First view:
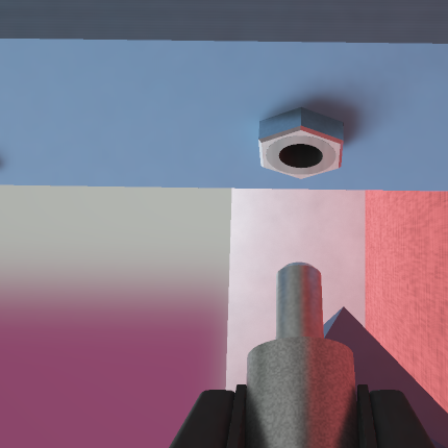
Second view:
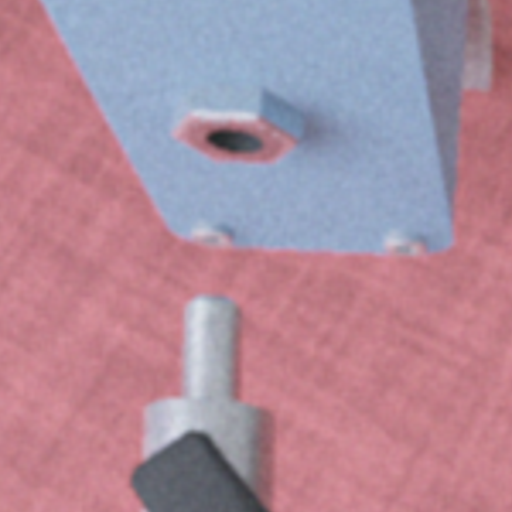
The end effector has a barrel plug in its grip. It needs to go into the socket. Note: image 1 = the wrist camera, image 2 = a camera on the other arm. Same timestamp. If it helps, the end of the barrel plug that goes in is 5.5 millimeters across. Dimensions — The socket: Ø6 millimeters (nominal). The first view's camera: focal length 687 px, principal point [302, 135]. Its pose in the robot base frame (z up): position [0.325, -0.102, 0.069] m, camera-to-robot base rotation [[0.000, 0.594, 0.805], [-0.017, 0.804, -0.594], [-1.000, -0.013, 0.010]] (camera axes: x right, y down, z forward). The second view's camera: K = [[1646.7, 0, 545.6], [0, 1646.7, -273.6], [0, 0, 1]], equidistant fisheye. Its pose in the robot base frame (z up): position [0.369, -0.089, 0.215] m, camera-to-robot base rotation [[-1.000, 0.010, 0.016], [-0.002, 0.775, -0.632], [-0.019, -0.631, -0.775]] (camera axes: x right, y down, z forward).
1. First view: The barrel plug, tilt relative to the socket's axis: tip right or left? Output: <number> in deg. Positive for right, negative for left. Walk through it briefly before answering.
Tip at [298, 269]
20 mm back along its center line: [302, 442]
If it were straight, that would be at [294, 445]
The difference has a component of 7.2 px right
At about 9.54 px/mm, that's 7.2 / 9.54 = 0.8 mm
Its rear end leans asin(0.8 / 20) = 2° that way, so its tip points left
Final answer: -2
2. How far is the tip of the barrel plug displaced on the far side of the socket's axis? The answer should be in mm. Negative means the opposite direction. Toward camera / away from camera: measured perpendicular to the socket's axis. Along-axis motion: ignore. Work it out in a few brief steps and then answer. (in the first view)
The first view: tip at [298, 269], socket at [300, 155]
The second view: tip at [215, 300], socket at [235, 141]
Let g be the gap along the axis, d the offset away from the first view's camera, and s the offset to the right in the first view
s ≈ 0.0 mm
In the first view it looks 13.9 mm out along the axis: 0.84 g + 0.55 d = 13.9
In the second view it looks 0.0 mm across the axis (right is positive): -0.98 d + 0.22 s = 0.0
Solving: g = 16.5 mm, d = 0.0 mm
Final answer: 0.0
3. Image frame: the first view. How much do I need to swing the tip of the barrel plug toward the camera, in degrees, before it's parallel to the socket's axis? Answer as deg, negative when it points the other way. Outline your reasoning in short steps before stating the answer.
Tip at [298, 269]
20 mm back along its center line: [302, 442]
If it were straight, that would be at [294, 445]
The difference has a component of 2.7 px toward the camera
At about 1.97 px/mm, that's 2.7 / 1.97 = 1.4 mm
Its rear end leans asin(1.4 / 20) = 4° that way, so its tip points away from the camera
Final answer: 4
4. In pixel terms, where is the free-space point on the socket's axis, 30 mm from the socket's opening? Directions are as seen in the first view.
[296, 381]
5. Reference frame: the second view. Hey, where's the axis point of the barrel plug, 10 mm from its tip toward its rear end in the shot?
[211, 403]
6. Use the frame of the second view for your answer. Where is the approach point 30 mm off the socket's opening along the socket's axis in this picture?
[199, 436]
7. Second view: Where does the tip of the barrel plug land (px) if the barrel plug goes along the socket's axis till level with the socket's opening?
[235, 141]
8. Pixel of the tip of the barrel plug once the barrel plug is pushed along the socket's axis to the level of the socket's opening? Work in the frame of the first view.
[300, 155]
